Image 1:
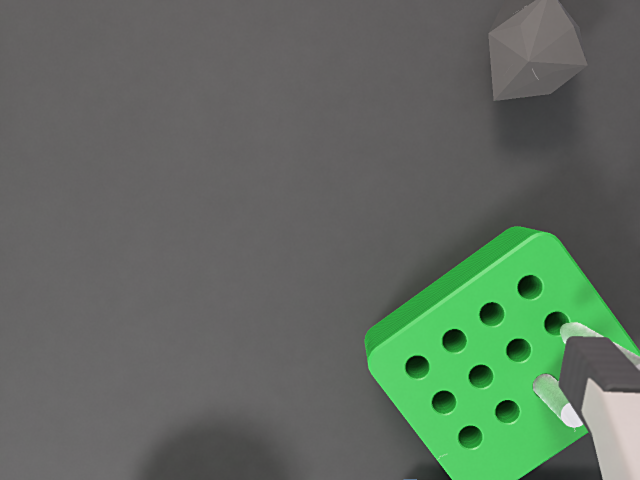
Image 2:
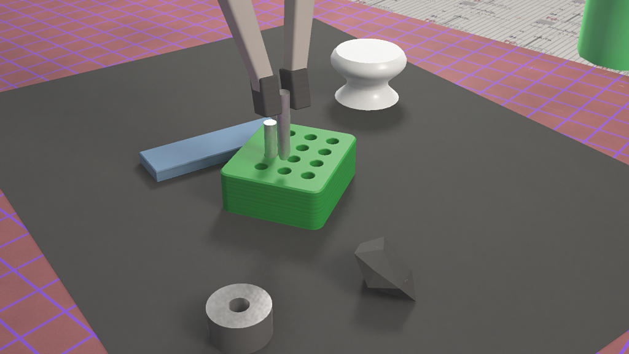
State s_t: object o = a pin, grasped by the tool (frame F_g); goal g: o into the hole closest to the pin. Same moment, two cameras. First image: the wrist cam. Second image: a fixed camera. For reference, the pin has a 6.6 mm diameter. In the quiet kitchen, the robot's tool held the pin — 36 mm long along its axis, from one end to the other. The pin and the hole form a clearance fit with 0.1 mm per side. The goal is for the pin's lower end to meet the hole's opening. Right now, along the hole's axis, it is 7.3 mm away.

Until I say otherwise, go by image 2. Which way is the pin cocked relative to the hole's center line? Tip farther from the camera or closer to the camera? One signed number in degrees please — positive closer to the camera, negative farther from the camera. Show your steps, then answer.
If it were straight, the pin would be seen about 60° from end-on
It's seen about 60° from end-on
Its rear end leans 60 - 60 = 0°
Answer: 0
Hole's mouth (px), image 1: (557, 323)
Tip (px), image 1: (568, 331)
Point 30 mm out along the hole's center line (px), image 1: (610, 357)
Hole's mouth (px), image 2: (284, 170)
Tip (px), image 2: (284, 158)
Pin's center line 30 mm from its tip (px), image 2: (283, 104)
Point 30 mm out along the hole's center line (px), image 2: (283, 117)
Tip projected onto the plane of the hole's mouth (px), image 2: (284, 170)
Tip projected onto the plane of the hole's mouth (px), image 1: (557, 324)
